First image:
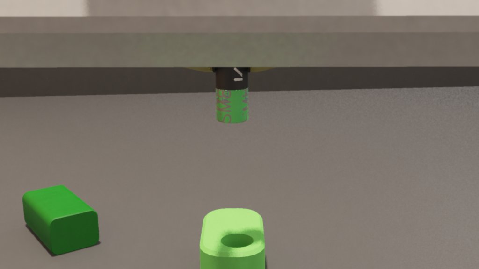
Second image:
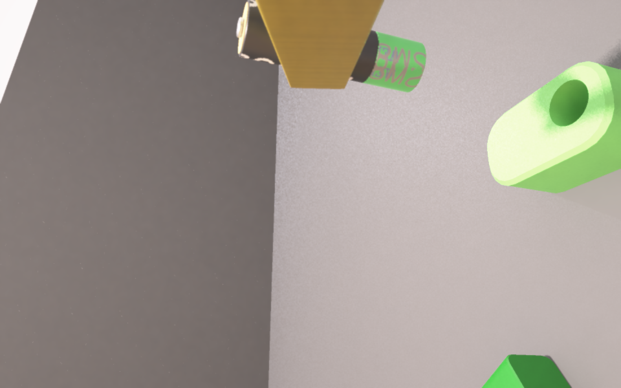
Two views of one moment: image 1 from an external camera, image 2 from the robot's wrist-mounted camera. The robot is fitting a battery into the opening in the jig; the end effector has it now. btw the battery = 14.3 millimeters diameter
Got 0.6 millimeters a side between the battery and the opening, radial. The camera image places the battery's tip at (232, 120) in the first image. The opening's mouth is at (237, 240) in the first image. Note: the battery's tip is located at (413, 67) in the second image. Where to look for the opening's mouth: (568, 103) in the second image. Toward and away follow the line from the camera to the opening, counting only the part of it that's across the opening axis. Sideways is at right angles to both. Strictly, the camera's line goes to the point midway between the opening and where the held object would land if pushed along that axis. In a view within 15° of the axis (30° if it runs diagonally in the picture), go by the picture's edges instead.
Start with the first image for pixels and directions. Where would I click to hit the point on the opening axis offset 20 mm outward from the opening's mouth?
(236, 200)
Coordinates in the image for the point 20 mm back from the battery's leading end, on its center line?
(231, 75)
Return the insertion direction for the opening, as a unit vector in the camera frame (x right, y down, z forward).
[0.01, 0.97, 0.24]
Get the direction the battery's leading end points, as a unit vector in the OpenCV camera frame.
[0.01, 0.97, 0.24]
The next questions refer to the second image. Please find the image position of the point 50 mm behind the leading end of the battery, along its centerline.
(242, 28)
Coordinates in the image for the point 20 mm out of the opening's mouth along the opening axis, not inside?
(518, 91)
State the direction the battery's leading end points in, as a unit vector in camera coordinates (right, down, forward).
[0.95, 0.13, 0.28]
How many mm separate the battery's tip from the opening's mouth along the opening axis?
58.9 mm
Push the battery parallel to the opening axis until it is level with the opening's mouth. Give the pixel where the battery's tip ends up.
(573, 104)
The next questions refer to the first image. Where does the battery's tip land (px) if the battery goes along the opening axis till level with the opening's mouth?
(233, 242)
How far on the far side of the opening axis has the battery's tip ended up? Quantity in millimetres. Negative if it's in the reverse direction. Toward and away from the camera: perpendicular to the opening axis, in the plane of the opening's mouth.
-1.9
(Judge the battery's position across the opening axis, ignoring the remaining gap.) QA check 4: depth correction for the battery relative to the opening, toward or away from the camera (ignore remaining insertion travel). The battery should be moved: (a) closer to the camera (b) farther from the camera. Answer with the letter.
b
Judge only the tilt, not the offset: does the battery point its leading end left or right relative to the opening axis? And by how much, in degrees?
0°
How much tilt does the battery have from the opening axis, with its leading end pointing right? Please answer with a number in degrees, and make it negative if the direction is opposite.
0
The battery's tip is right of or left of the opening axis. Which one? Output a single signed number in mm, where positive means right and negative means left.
-1.8
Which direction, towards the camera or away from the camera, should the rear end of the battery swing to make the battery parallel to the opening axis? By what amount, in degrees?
0°
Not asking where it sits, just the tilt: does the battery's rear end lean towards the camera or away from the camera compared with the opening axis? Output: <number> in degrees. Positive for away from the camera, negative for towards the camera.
0
